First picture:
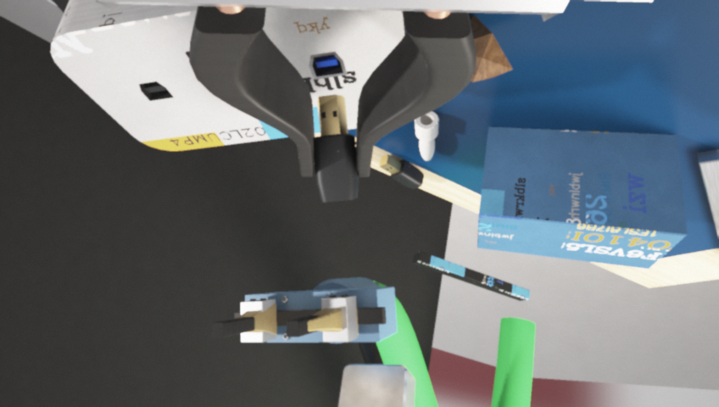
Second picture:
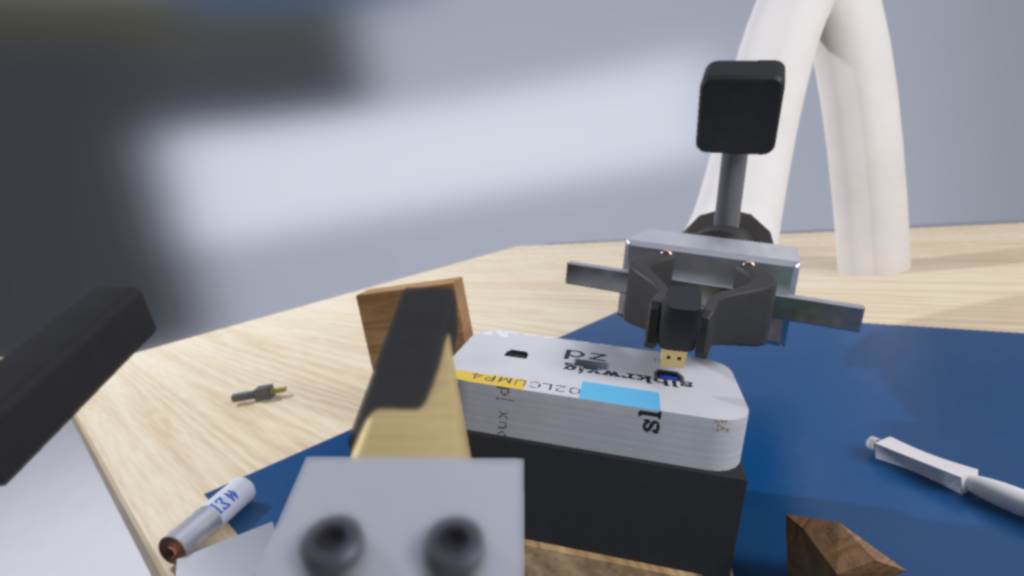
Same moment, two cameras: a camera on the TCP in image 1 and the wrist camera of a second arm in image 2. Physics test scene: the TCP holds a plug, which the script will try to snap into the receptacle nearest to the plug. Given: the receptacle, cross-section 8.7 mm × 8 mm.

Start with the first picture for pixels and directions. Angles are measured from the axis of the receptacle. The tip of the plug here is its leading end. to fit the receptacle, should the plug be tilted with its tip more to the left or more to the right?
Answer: right

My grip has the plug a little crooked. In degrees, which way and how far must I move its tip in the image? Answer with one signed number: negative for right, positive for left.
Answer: -6.1°

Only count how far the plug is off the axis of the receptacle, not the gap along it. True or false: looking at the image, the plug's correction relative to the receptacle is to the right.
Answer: False

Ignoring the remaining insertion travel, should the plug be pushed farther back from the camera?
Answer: No.

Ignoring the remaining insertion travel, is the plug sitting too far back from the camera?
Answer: Yes.

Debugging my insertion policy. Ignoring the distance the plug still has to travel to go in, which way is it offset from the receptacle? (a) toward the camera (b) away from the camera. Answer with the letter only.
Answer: b

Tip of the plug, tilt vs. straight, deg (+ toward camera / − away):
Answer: 31.7°

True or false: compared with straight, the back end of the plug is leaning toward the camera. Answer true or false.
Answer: false
